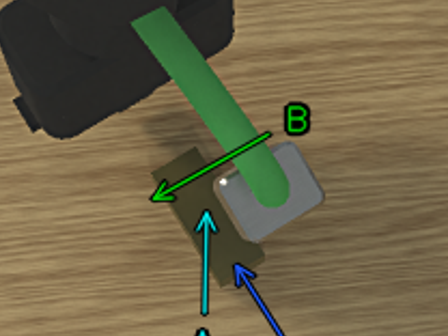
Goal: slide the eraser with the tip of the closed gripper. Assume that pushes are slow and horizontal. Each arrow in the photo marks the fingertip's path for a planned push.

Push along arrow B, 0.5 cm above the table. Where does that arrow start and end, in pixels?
From (268, 134) to (153, 198)

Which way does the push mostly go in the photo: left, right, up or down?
left

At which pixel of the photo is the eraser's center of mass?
(208, 217)

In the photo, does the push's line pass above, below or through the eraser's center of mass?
Above it

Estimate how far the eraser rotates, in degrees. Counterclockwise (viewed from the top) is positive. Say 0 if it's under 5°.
52
